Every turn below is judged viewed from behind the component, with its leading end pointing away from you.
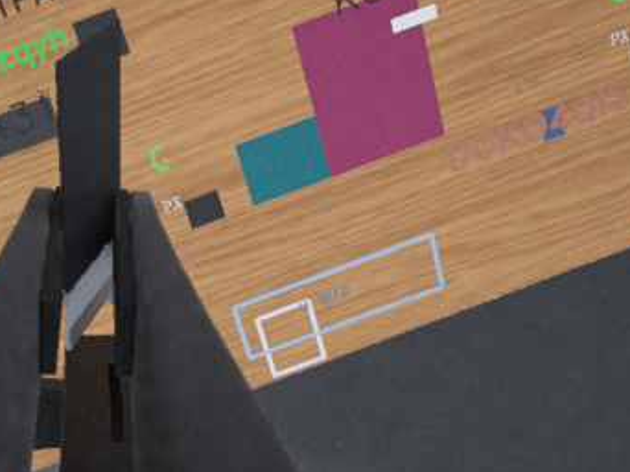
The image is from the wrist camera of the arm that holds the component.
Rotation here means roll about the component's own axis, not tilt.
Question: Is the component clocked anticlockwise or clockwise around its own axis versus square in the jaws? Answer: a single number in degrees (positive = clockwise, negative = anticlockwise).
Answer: 23
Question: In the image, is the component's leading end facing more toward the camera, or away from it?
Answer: away
